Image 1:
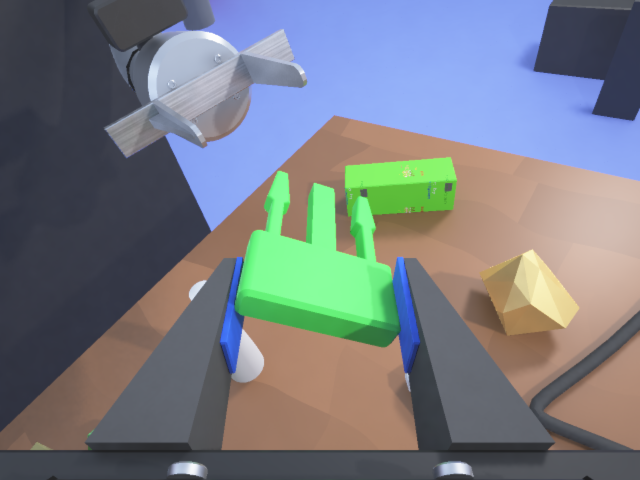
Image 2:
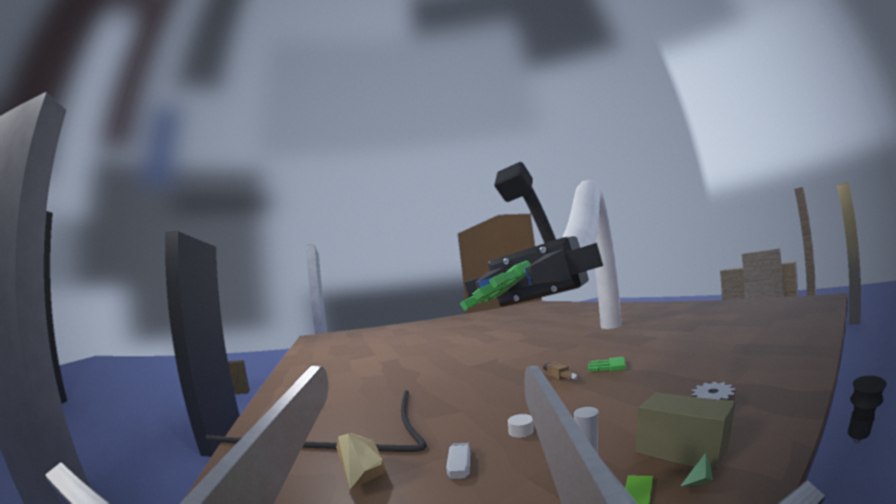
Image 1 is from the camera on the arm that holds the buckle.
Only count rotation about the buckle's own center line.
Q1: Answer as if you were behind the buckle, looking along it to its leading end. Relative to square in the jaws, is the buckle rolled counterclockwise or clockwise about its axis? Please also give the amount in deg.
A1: clockwise, 20 degrees
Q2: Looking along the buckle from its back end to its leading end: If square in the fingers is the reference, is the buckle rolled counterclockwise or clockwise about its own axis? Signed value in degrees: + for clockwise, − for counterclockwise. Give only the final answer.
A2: +20
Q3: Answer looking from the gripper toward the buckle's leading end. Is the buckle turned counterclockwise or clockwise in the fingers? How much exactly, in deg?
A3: clockwise, 20 degrees
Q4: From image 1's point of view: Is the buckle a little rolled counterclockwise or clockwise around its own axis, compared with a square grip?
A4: clockwise
